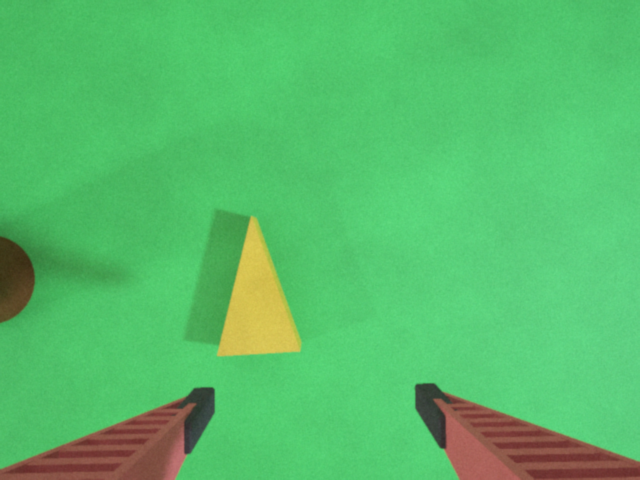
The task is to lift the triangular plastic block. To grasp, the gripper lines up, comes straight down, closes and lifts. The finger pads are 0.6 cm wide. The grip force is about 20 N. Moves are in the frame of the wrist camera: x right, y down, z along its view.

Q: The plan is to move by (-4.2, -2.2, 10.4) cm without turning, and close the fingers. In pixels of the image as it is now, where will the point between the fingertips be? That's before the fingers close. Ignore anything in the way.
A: (242, 289)

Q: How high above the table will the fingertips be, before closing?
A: 1.5 cm

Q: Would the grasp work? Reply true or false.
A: true

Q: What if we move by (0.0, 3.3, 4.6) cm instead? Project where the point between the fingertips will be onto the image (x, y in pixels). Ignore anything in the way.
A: (316, 434)

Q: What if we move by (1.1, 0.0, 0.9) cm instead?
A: (348, 388)

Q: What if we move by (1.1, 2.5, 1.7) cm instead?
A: (346, 452)

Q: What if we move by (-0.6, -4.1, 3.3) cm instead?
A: (300, 262)

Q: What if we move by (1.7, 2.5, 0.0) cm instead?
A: (369, 478)

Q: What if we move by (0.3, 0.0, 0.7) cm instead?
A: (324, 390)

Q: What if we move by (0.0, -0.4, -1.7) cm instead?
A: (314, 405)
